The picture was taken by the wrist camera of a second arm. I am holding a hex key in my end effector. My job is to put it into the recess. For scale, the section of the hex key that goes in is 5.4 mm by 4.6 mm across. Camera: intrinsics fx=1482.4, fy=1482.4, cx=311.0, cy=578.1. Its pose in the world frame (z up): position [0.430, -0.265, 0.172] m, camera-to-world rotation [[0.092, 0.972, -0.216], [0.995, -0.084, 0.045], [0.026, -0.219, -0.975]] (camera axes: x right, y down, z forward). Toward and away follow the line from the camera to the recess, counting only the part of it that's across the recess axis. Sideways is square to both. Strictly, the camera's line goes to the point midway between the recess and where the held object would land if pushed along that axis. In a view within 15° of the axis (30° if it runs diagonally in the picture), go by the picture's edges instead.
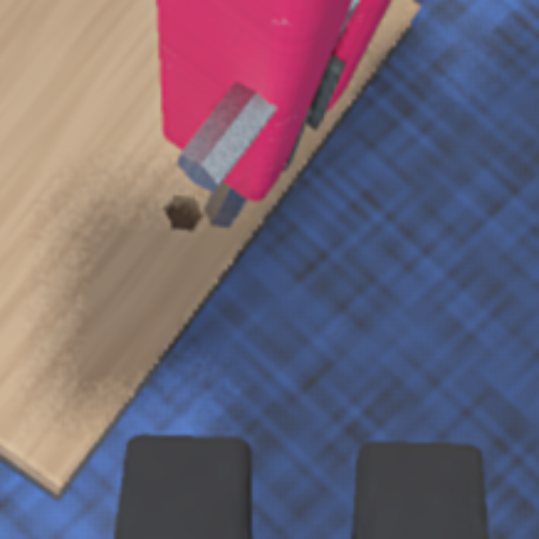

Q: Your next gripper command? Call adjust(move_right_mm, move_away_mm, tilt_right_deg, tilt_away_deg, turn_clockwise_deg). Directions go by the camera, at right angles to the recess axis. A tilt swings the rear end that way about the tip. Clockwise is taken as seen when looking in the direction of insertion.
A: adjust(-5.0, 1.0, 0, 0, 0)
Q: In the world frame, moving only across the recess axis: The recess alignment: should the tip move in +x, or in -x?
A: -x
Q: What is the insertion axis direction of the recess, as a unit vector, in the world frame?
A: [-0.15, -0.19, -0.97]
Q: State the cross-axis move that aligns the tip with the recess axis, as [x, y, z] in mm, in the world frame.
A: [-3.2, -3.8, 1.2]
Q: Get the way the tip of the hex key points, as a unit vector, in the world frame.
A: [-0.15, -0.19, -0.97]
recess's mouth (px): (183, 212)
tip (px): (221, 212)
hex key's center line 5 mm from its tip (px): (226, 201)
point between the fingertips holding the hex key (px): (254, 112)
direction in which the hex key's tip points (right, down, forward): [-0.23, 0.08, 0.97]
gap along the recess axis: 9.9 mm
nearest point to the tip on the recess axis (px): (193, 190)
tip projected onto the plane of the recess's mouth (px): (210, 233)
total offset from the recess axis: 5.1 mm
